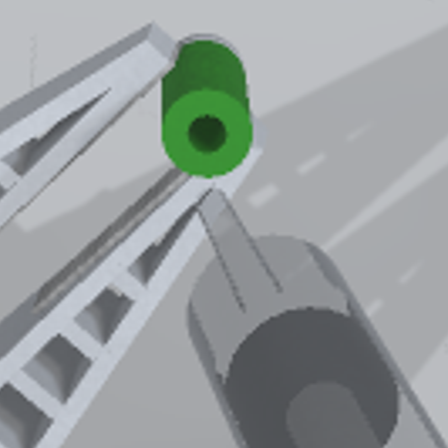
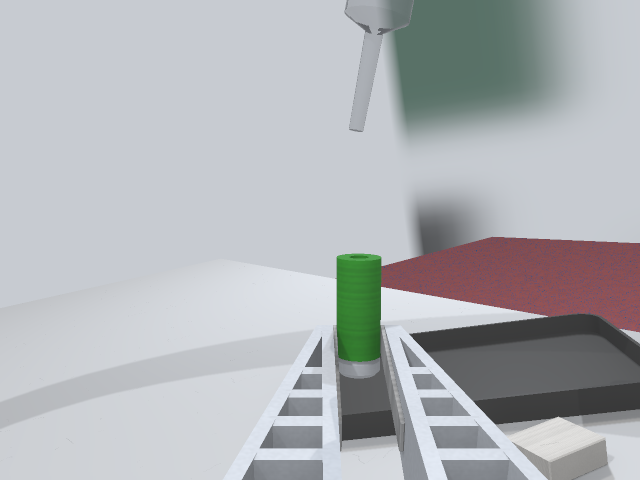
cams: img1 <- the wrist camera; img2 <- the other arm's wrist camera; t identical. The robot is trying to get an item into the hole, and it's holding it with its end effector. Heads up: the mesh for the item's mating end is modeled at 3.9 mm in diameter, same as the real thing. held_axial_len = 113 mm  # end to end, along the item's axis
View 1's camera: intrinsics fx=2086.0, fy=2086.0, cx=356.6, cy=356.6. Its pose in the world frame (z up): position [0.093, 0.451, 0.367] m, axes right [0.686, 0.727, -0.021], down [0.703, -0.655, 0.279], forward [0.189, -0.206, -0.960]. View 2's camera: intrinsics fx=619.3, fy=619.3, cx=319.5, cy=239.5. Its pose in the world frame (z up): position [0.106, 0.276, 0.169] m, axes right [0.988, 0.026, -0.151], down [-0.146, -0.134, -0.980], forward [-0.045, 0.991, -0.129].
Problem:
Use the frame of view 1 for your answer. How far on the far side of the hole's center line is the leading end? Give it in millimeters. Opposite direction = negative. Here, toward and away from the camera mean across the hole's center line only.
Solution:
-1.2
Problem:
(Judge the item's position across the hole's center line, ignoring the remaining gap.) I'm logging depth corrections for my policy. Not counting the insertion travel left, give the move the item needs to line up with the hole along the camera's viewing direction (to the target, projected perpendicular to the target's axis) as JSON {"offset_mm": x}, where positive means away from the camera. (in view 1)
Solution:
{"offset_mm": 1.2}
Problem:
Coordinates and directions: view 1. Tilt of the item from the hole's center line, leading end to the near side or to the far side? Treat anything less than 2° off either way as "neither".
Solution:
near side
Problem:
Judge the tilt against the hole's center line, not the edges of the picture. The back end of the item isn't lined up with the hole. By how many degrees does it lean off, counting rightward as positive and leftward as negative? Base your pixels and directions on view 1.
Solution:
+10.1°
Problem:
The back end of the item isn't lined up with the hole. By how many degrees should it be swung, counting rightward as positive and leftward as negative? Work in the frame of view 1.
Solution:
-10.1°
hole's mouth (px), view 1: [207, 134]
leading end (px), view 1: [211, 203]
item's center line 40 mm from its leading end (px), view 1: [312, 397]
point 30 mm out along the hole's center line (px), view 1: [212, 224]
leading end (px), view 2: [355, 130]
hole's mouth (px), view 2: [359, 257]
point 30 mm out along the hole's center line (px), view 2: [360, 116]
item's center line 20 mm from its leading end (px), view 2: [373, 36]
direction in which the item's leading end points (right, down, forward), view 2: [-0.18, 0.98, 0.06]
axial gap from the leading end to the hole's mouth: 27.2 mm
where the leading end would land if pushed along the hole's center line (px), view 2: [354, 256]
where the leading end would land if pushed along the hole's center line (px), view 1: [206, 123]
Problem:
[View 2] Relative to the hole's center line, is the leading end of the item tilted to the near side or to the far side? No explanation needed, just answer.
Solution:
near side
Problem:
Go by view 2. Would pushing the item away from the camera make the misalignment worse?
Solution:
Yes
